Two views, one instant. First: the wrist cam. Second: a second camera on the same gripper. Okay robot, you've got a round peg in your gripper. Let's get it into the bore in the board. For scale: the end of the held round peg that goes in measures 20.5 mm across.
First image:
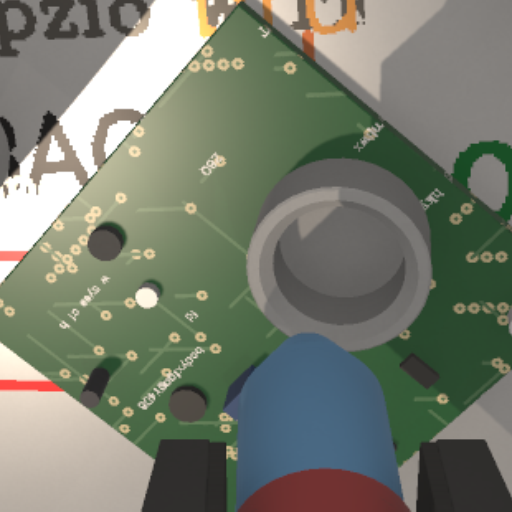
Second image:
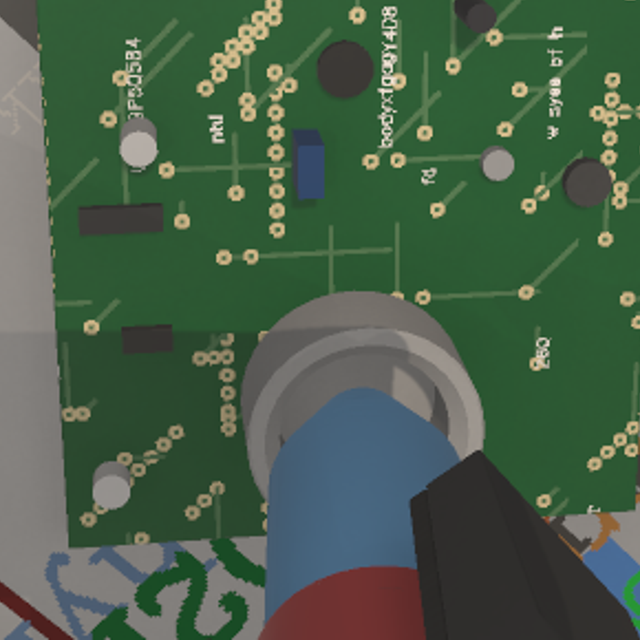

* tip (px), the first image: (307, 360)
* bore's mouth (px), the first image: (337, 273)
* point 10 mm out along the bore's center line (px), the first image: (333, 304)
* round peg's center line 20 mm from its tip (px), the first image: (314, 444)
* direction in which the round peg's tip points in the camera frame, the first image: [0.00, -0.35, 0.94]
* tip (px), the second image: (361, 425)
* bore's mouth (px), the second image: (367, 440)
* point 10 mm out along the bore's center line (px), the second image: (380, 482)
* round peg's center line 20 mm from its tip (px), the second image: (370, 535)
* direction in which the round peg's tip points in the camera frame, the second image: [0.00, -0.35, 0.94]
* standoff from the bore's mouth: 13 mm
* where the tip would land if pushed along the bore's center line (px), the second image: (346, 376)
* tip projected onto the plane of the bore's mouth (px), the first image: (314, 317)
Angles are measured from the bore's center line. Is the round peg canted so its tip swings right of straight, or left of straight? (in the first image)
Left
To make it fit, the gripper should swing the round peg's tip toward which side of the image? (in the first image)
Right
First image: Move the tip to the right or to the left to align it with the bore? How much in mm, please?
3 mm right
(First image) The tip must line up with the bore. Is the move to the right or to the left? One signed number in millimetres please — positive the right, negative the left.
3
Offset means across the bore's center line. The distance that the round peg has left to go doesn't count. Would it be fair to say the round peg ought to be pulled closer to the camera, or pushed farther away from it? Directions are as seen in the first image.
pulled
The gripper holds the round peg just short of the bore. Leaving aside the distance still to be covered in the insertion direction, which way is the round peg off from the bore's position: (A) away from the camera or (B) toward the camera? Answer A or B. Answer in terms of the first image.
A
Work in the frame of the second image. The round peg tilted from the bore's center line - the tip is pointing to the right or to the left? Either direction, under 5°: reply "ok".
right
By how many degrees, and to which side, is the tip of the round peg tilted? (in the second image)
7° to the right
